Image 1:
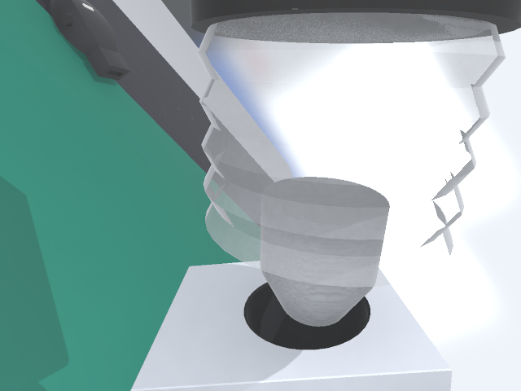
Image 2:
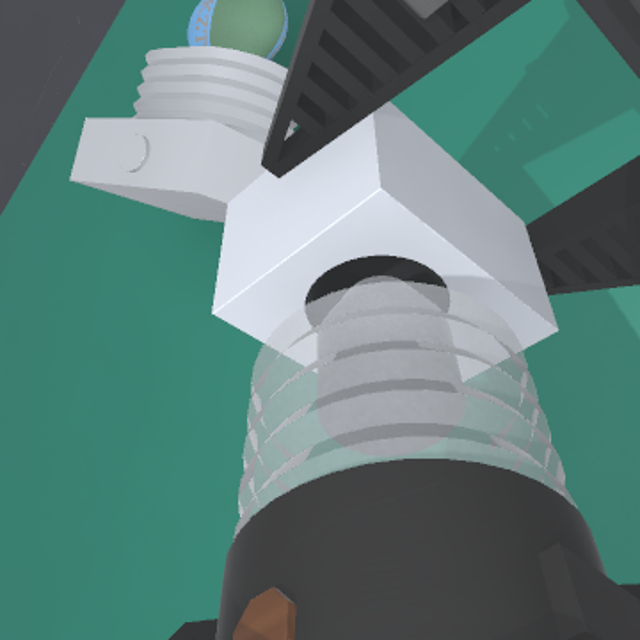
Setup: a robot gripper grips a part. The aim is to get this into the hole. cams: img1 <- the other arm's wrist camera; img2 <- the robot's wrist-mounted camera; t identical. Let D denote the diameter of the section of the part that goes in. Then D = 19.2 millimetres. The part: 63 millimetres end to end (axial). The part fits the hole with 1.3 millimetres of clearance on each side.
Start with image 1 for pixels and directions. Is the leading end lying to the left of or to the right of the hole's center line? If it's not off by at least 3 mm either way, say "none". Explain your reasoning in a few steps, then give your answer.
Leading end at (313, 303), hole at (305, 304)
Gap along the axis ≈ 1.4 mm
Pushed straight in, it lands at (313, 309)
Its miss has a component of 7.9 px to the right
Scale that way ≈ 5.55 px/mm
Offset = 7.9 / 5.55 = 1.4 mm
Final answer: none

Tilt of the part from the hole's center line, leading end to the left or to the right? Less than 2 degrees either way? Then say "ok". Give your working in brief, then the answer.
Leading end at (313, 303)
30 mm back along its center line: (329, 134)
If it were straight, that would be at (303, 132)
The difference has a component of 25.3 px to the right
At about 6.83 px/mm, that's 25.3 / 6.83 = 3.7 mm
Its back end leans asin(3.7 / 30) = 7° that way, so its leading end points to the left
Final answer: Left

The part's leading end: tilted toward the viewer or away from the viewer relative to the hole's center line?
Away

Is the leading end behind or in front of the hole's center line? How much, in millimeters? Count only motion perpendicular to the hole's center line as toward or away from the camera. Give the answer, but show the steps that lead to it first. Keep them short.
Image 1: leading end at (313, 303), hole at (305, 304)
Image 2: leading end at (380, 304), hole at (377, 306)
Let g be the gap along the axis, d the offset away from image 1's camera, and s the offset to the right in image 1
s ≈ 1.4 mm
In image 1 it looks 0.3 mm out along the axis: 0.83 g + 0.56 d - 0.01 s = 0.3
In image 2 it looks 0.4 mm across the axis (right is positive): -0.83 d - 0.56 s = 0.4
Solving: g = 1.3 mm, d = -1.4 mm
Final answer: In front, 1.4 mm
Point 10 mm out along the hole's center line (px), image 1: (302, 255)
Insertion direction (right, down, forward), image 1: [0.09, 0.96, 0.26]
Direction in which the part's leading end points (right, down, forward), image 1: [-0.02, 0.93, 0.37]
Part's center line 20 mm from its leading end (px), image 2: (390, 404)
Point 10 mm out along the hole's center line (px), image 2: (381, 358)
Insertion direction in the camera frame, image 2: [-0.03, -0.67, 0.75]
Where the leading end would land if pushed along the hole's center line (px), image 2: (379, 297)

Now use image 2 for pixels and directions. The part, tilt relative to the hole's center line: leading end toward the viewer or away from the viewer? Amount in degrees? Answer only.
Away, 9 degrees

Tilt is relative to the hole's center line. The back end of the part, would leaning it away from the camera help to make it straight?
Yes
